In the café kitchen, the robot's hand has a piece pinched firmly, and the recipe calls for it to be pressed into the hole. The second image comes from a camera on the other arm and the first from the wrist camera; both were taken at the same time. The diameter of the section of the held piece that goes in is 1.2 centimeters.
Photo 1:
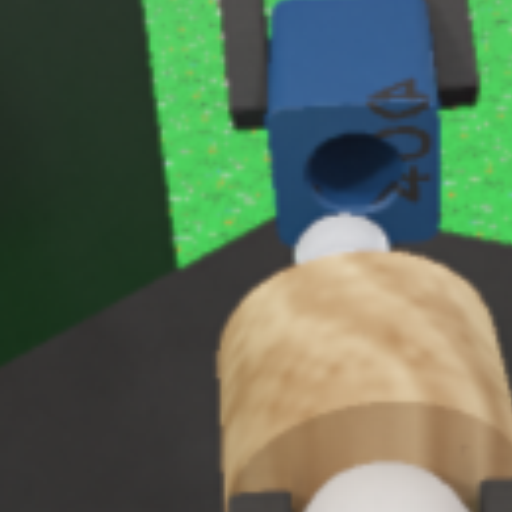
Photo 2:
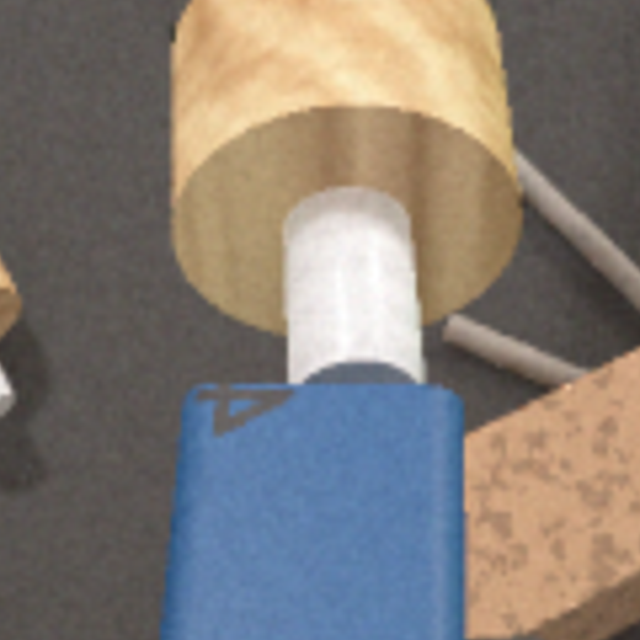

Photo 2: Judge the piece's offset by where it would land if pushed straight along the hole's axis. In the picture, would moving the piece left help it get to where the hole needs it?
Yes

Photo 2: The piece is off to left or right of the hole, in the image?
Right

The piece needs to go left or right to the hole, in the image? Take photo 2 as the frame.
Left

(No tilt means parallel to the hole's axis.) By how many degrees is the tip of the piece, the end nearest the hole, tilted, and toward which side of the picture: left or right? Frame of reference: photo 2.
4° to the right

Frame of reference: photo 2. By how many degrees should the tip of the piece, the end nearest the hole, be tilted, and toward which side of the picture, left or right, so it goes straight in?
4° to the left

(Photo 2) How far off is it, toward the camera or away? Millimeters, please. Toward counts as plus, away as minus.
-4.2 mm

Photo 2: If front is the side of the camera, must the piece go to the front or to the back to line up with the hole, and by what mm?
To the front, 4.2 mm.

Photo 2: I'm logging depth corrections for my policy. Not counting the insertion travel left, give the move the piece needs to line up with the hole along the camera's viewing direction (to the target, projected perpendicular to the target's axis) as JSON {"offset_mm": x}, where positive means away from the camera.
{"offset_mm": -4.2}
